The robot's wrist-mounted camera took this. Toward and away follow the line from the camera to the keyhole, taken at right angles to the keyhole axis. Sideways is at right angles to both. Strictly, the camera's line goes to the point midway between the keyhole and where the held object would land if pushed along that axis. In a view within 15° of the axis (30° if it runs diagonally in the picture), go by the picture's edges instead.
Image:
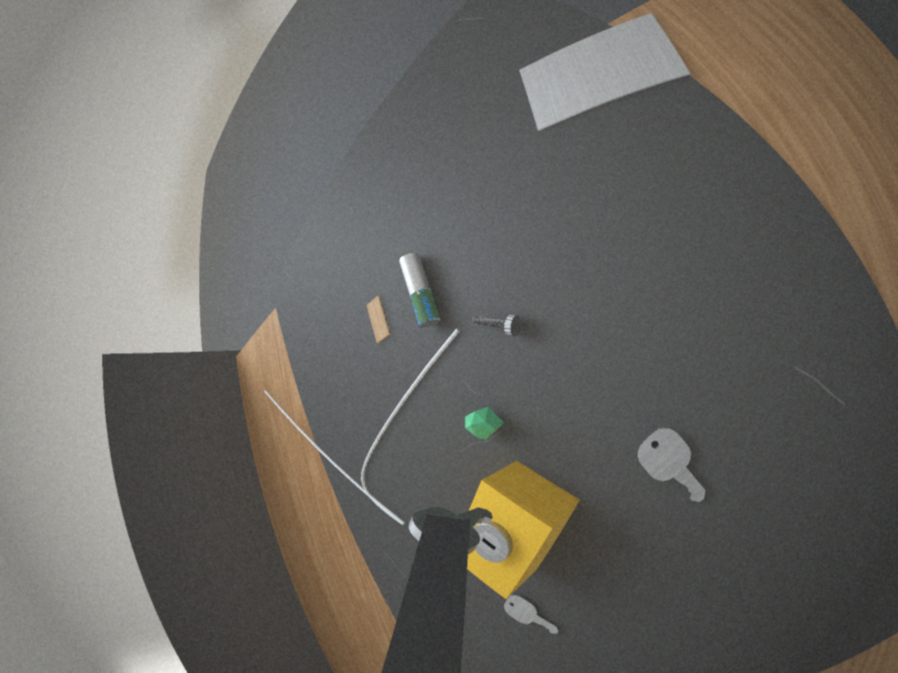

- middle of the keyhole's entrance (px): [488, 543]
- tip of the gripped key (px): [488, 513]
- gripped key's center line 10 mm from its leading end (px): [475, 519]
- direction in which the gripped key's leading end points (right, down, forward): [0.58, 0.20, 0.79]
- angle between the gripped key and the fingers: 45 degrees
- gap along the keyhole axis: 20 mm
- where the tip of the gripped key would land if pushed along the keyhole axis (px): [512, 497]
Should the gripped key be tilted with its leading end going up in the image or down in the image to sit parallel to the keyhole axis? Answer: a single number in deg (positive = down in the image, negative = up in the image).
-4
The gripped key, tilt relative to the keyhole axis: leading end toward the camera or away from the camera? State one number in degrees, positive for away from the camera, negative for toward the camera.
12
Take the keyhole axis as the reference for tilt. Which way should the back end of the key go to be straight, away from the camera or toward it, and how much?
Away from the camera, 12 degrees.
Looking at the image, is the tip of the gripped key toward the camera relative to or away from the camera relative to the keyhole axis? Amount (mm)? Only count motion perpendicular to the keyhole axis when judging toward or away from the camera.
toward, 32 mm
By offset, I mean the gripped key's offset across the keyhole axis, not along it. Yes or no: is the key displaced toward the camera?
Yes
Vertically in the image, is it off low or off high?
High
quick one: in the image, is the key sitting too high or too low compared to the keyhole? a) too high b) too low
a
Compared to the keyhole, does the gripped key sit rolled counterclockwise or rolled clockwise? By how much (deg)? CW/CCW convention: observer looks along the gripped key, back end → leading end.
0 degrees
